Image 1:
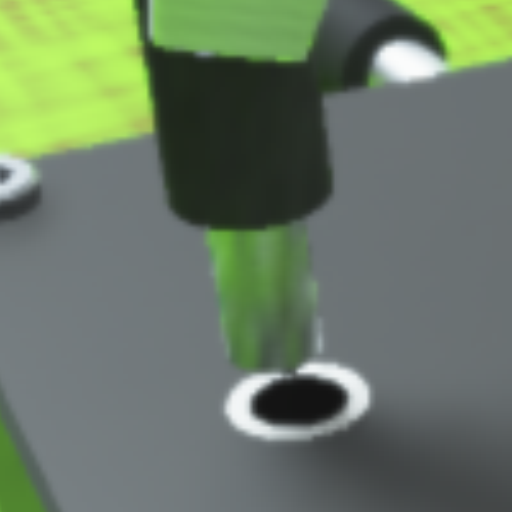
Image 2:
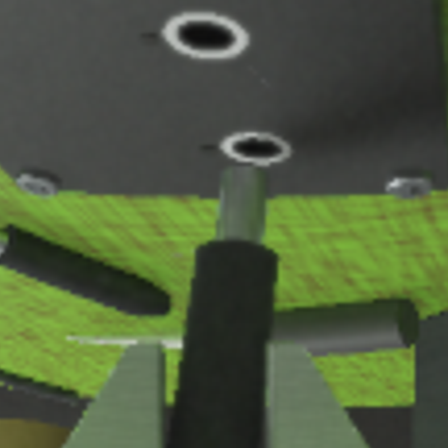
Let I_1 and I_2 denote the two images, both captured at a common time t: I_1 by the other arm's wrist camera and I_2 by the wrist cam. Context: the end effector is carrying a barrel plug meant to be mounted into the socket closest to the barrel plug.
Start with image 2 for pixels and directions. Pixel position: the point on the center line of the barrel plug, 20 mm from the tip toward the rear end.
(228, 327)

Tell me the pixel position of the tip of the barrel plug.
(247, 168)

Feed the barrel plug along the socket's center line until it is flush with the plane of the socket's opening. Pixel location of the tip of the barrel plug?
(249, 151)

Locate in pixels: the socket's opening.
(256, 148)

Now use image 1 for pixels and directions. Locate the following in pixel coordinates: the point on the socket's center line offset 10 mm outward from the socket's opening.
(276, 251)

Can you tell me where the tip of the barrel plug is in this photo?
(276, 360)

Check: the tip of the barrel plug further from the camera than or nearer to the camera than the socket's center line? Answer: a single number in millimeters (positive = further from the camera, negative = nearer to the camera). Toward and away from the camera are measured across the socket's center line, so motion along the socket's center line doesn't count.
1

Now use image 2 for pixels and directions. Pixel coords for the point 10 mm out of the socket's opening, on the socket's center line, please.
(249, 224)

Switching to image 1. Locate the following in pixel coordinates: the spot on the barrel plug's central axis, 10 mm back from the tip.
(253, 207)

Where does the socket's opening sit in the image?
(298, 401)

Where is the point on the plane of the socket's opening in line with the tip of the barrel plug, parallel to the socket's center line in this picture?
(281, 395)
